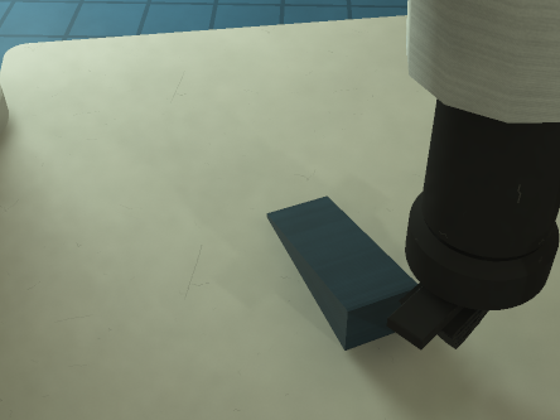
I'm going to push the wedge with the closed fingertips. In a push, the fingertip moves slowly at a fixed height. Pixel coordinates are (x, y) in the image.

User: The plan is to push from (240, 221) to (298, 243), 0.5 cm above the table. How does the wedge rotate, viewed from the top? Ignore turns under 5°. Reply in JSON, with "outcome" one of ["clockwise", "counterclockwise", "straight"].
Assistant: {"outcome": "clockwise"}
